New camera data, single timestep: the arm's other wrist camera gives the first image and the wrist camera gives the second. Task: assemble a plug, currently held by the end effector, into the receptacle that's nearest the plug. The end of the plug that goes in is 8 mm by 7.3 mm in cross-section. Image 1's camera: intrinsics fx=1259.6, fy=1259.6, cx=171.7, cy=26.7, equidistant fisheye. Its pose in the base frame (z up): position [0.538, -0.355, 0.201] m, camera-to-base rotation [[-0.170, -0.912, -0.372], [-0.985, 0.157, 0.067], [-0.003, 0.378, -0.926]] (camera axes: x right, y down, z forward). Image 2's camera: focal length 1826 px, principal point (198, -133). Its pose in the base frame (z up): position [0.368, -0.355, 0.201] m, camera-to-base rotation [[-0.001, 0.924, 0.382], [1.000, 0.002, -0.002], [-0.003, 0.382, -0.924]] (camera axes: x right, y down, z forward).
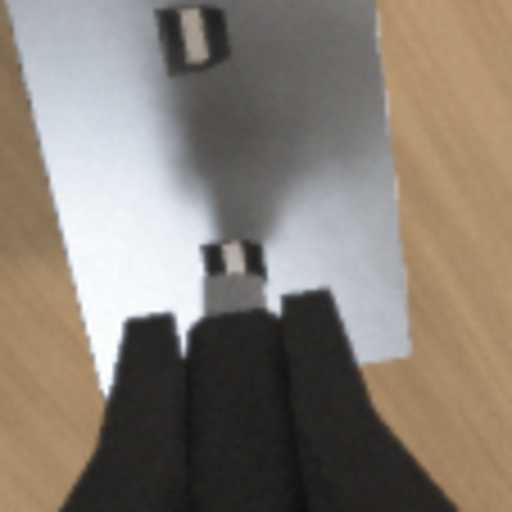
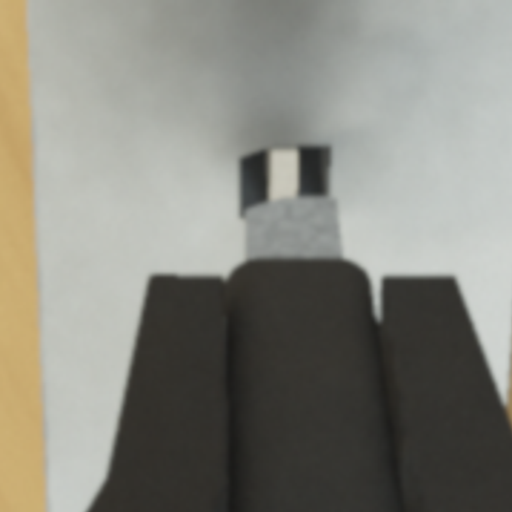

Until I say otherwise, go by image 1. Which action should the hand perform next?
It's lined up and straight, so slide it straight in.
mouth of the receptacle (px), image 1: (235, 268)
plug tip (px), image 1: (236, 299)
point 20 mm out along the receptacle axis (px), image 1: (242, 365)
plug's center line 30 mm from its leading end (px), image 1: (247, 464)
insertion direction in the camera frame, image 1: [0.00, -0.38, 0.93]
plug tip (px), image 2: (289, 237)
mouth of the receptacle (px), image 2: (284, 188)
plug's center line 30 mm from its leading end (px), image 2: (309, 501)
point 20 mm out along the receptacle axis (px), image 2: (295, 335)
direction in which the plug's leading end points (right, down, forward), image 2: [0.00, -0.39, 0.92]
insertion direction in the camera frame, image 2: [0.00, -0.38, 0.92]
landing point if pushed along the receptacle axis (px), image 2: (286, 190)
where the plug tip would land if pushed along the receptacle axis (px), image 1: (233, 267)
